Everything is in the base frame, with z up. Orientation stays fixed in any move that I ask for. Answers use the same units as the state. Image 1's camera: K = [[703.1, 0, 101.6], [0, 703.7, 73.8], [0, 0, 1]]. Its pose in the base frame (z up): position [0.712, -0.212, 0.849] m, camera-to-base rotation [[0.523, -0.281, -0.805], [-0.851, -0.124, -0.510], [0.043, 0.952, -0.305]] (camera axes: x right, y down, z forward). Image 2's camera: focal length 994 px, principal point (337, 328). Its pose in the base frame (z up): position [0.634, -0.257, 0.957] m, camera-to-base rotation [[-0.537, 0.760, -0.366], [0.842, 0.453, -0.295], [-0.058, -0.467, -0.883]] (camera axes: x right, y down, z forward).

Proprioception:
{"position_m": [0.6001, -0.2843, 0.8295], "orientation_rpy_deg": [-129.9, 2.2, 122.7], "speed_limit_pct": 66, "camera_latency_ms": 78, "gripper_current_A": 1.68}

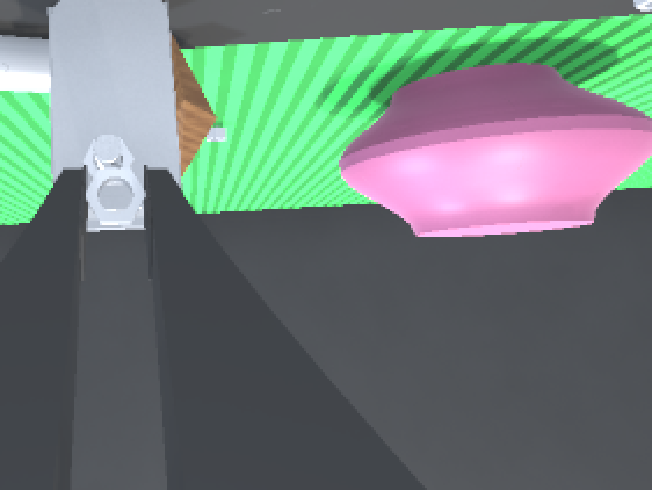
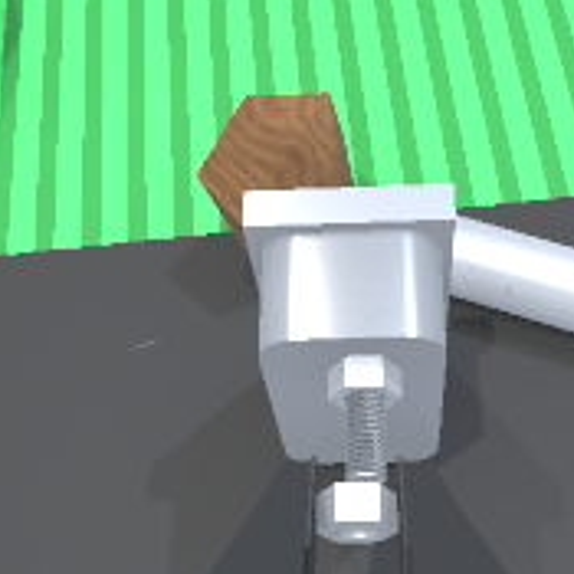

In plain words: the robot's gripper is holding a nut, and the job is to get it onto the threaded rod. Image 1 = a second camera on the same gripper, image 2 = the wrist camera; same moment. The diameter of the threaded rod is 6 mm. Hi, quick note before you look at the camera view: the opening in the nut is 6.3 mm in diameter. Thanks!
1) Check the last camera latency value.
78 ms

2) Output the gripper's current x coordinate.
0.6001

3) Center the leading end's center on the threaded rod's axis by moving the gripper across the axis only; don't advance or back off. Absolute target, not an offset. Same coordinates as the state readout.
[0.5996, -0.2835, 0.8186]
